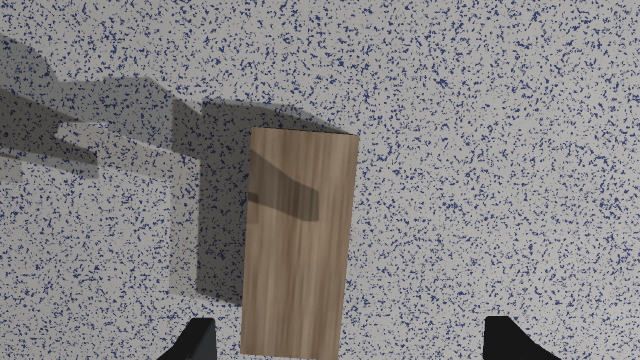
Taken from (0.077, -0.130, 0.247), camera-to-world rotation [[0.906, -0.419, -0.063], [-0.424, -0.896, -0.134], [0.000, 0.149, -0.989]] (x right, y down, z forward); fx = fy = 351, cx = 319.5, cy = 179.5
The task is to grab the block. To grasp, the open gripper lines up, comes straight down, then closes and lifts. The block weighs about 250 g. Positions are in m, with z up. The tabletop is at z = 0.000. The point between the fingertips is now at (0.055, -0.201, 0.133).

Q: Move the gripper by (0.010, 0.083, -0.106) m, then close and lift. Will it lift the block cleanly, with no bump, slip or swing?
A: No.

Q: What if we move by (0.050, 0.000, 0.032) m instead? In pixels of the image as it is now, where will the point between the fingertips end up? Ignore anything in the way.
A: (540, 335)

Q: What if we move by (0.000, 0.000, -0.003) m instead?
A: (349, 333)
